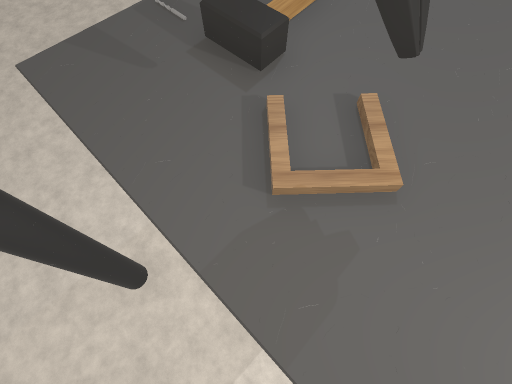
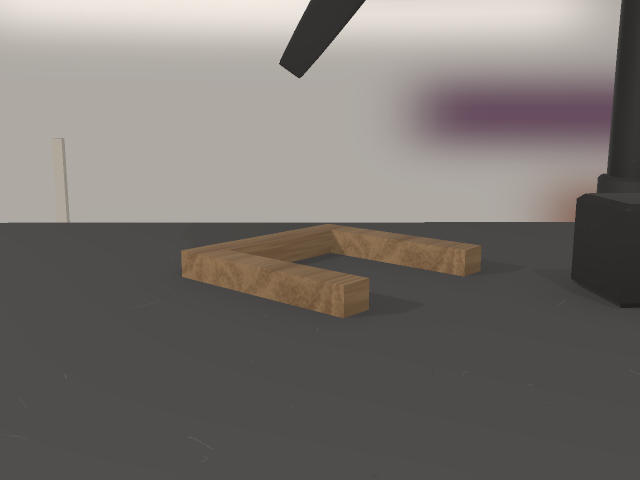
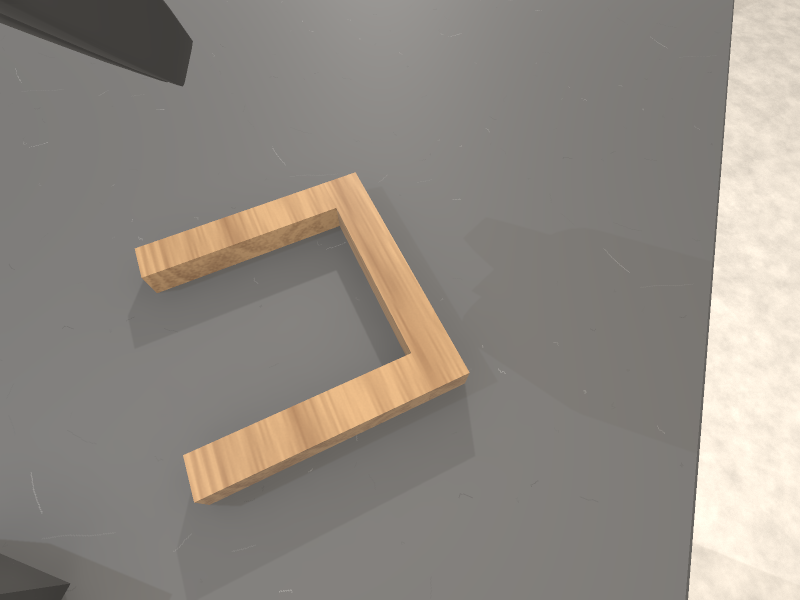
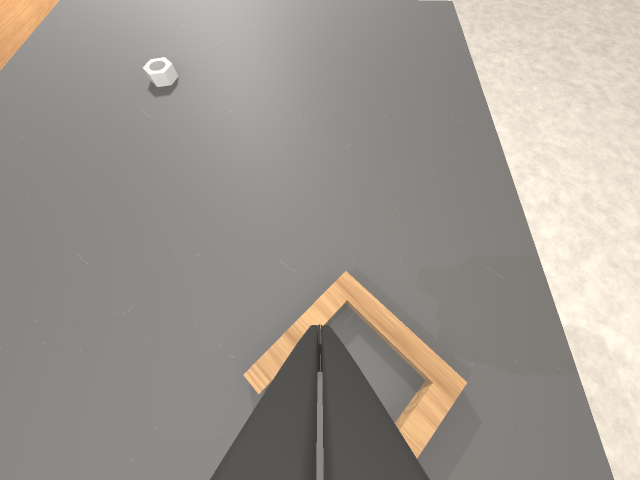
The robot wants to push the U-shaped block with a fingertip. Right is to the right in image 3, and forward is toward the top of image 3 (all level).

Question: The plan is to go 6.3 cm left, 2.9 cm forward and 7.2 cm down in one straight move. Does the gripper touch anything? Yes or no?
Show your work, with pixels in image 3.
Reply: Path of the gripper's tip: (179, 62) to (125, 169)
Height above the table: 10.6 cm to 3.5 cm
Nothing is in the way.
Answer: No
